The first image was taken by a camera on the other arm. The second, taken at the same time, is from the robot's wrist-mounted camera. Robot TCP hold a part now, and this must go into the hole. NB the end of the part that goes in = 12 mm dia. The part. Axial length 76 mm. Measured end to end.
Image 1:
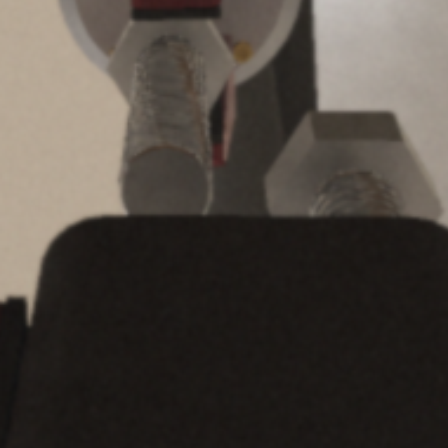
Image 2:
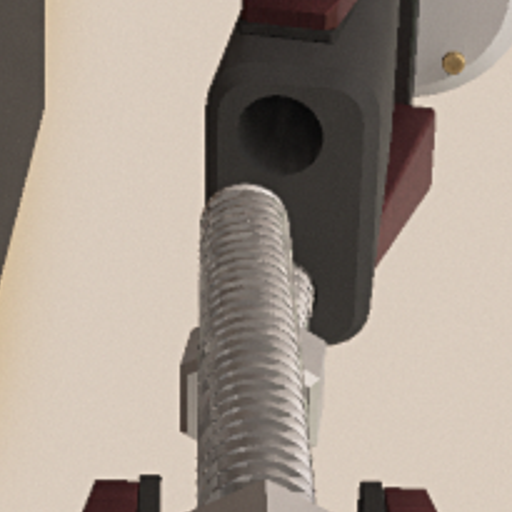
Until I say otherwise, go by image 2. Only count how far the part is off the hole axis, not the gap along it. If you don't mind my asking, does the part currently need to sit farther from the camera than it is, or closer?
closer
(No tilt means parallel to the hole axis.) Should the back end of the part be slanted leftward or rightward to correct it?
It should be slanted leftward.
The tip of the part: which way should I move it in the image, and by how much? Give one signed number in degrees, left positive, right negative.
-9°
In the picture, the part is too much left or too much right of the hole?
Too much left
